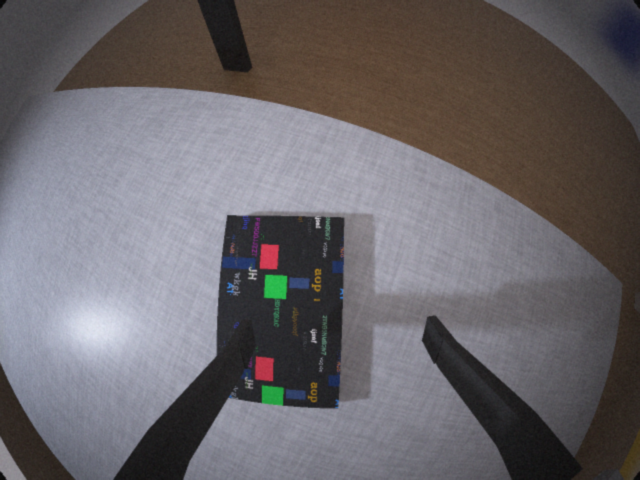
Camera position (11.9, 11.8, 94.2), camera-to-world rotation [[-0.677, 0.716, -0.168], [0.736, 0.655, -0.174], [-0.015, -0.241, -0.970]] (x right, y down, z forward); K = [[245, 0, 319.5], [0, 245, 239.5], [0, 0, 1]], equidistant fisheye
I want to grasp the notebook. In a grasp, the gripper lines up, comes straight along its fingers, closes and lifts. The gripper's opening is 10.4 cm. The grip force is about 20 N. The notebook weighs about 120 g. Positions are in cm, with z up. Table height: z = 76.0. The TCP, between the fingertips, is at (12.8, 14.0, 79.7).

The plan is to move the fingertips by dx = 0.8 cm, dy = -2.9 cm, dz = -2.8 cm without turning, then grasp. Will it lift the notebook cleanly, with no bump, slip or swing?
No

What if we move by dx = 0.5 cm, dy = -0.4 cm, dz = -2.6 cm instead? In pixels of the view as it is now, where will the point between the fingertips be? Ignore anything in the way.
(328, 330)

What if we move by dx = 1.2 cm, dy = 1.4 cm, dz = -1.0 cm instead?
(343, 359)

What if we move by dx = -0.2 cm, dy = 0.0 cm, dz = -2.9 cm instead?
(339, 327)

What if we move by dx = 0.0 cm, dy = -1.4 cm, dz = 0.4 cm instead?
(323, 319)
